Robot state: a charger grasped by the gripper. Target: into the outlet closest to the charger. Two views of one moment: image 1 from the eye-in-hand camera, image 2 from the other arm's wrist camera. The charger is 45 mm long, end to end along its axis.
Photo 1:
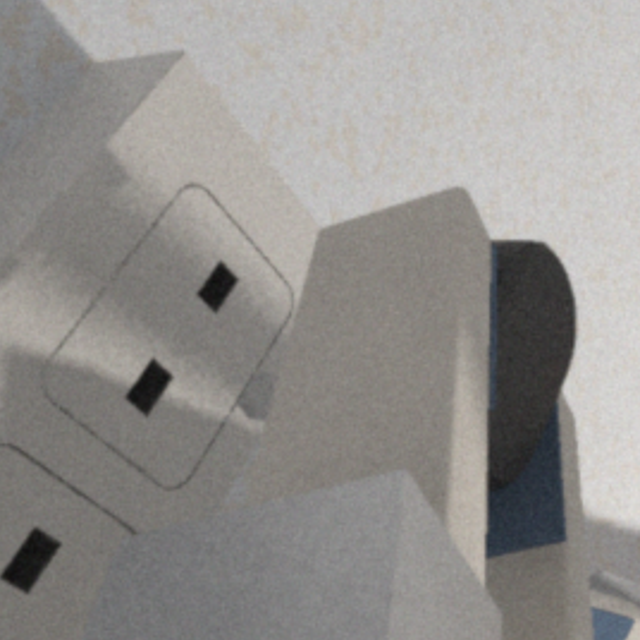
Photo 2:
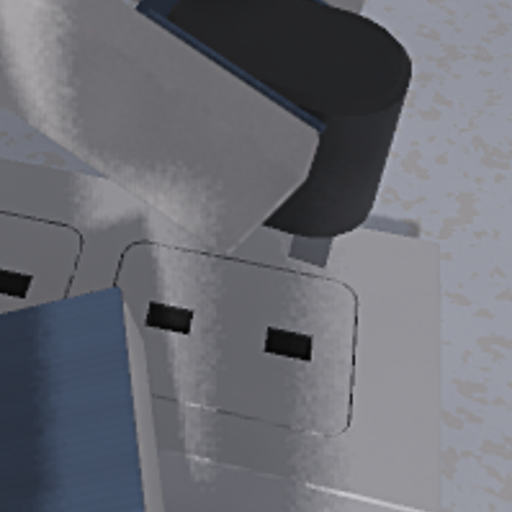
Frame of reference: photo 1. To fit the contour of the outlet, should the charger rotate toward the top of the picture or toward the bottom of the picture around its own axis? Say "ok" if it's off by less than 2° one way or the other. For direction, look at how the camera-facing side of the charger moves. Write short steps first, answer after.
Across its tip, its midline runs from (240, 410) to (330, 283)
Matched to the outlet, that would run from (246, 417) to (326, 276)
So it's rolled about 7° toward the top of the picture
=> down
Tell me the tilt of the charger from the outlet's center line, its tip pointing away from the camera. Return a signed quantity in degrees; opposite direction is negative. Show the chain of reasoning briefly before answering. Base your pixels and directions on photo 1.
If it were straight, the charger would be seen about 45° from end-on
It's seen about 48° from end-on
Its rear end leans 48 - 45 = 3° further from the camera, so its tip points nearer to the camera
=> -3
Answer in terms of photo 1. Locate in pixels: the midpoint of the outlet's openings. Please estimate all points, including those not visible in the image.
(185, 335)
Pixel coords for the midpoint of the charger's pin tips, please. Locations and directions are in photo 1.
(288, 342)
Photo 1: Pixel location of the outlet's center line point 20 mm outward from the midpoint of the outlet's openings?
(264, 343)
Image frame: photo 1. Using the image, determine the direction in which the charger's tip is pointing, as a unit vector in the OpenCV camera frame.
[-0.88, 0.00, 0.48]
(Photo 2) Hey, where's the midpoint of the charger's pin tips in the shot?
(245, 235)
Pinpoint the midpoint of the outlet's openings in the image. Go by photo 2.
(228, 330)
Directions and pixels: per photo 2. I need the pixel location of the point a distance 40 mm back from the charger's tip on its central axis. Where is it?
(282, 61)
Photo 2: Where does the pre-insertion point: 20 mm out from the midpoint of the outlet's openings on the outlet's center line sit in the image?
(239, 255)
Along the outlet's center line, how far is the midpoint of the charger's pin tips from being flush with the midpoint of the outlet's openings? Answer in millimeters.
25.1 mm
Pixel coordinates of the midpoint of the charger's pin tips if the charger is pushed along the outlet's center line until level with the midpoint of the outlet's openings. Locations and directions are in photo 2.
(231, 332)
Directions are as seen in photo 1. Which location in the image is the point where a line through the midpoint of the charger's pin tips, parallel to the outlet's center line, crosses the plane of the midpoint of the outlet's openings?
(187, 332)
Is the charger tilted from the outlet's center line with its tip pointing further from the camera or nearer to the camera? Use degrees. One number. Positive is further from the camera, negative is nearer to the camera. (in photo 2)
2
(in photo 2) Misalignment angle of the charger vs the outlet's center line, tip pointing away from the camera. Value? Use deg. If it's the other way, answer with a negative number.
2
